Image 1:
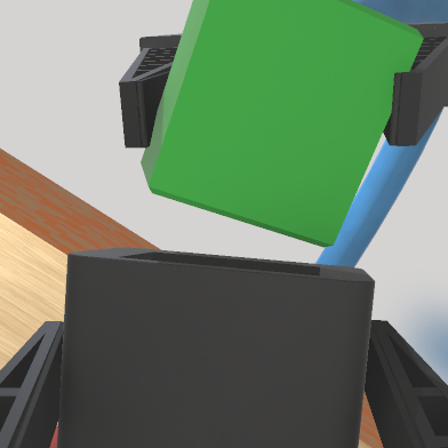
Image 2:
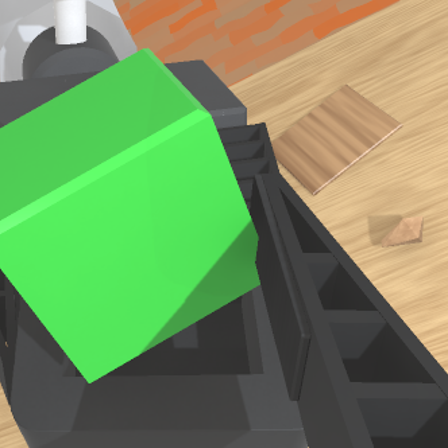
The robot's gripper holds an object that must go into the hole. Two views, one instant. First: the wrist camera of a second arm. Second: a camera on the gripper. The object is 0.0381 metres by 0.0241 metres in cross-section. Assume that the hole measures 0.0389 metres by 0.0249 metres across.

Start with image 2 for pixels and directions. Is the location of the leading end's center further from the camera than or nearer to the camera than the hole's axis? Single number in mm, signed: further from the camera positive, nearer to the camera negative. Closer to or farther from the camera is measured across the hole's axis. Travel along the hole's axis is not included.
0.2
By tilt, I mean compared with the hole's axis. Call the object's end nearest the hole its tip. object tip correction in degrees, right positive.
-17
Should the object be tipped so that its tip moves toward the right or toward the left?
Its tip should move toward the left.
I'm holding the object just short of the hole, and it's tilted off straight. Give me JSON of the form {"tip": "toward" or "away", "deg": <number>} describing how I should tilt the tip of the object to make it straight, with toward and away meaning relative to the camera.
{"tip": "away", "deg": 9}
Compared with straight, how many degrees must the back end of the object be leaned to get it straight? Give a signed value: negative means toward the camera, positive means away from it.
-9°
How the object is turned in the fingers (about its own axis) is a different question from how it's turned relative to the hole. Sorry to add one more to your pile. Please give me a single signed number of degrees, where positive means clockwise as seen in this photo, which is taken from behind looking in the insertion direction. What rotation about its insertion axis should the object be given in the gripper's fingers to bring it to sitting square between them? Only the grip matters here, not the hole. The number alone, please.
22
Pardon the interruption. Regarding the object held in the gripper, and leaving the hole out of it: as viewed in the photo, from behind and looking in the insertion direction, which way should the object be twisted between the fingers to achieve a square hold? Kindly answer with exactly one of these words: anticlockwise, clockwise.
clockwise
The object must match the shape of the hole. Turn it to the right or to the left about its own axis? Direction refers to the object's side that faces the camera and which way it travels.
left
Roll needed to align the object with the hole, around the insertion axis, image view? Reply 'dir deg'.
cw 23
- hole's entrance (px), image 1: (225, 262)
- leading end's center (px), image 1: (230, 207)
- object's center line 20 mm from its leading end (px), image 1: (265, 113)
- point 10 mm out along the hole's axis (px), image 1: (229, 214)
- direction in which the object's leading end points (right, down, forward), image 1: [-0.34, 0.90, 0.28]
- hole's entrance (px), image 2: (159, 315)
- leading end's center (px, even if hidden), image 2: (158, 287)
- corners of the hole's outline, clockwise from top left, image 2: (68, 264), (247, 259), (263, 374), (62, 376)
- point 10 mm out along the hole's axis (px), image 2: (158, 292)
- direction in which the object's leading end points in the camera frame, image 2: [0.38, 0.72, 0.58]
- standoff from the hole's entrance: 11.5 mm
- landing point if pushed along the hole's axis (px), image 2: (159, 314)
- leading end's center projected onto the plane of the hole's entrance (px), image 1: (225, 262)
